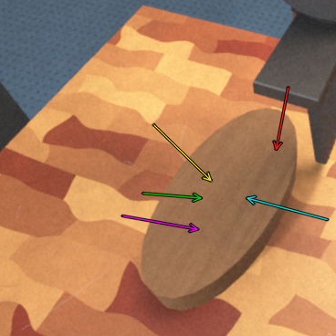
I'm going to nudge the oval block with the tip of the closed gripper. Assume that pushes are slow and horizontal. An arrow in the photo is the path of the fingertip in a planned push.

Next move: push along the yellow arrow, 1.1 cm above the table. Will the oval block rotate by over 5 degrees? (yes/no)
no
